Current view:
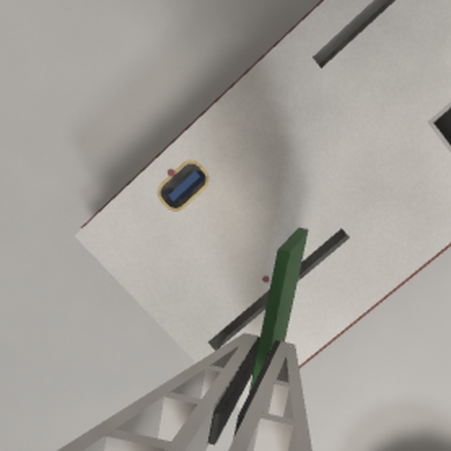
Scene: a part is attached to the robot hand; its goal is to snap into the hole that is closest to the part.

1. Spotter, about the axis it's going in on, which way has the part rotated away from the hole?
Counterclockwise
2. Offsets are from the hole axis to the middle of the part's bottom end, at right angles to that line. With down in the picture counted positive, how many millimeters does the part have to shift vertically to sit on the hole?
-4.8 mm
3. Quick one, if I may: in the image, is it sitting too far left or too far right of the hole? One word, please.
right
